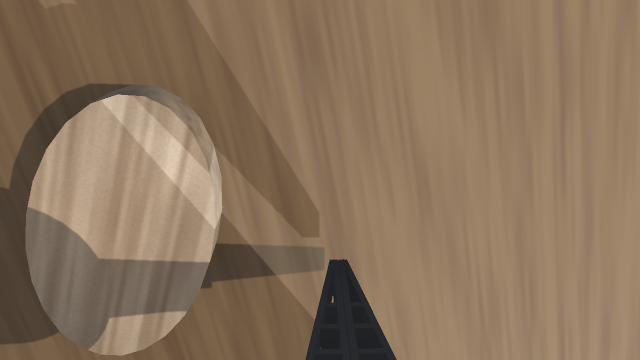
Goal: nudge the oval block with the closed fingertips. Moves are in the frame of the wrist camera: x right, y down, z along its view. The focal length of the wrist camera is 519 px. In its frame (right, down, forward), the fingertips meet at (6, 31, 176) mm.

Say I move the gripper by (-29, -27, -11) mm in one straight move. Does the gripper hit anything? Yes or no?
No

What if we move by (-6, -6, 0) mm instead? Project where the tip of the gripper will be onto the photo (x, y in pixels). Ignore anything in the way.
(321, 254)

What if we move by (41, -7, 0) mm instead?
(460, 250)

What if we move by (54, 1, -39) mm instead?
(547, 300)

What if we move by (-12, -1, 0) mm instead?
(303, 267)
